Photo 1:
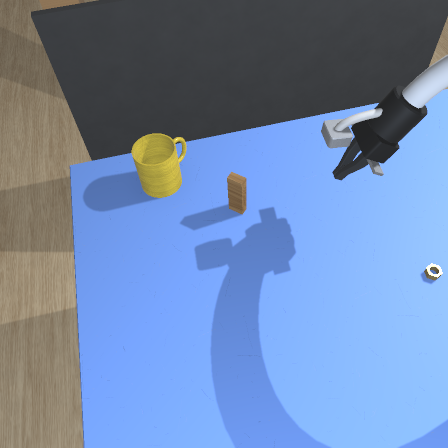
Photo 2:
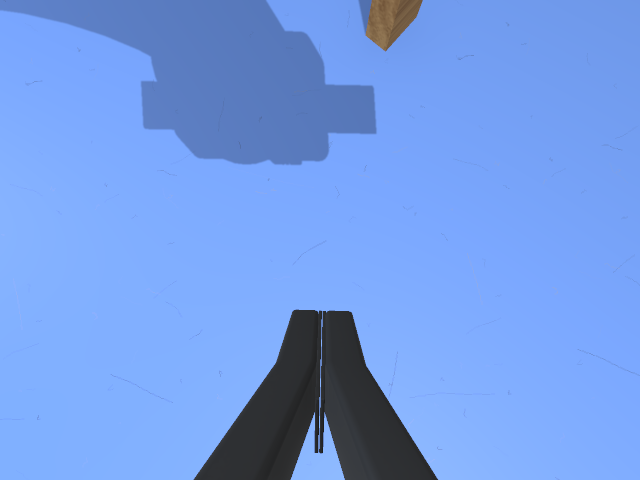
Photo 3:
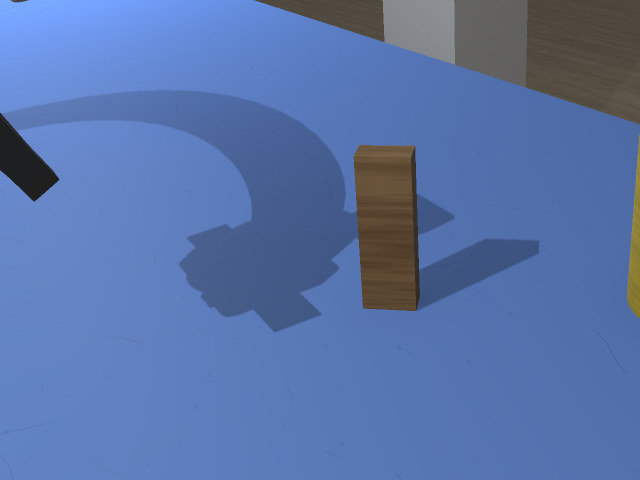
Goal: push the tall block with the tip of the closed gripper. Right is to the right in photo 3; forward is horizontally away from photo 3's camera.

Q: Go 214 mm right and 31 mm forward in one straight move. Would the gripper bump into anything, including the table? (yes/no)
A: no
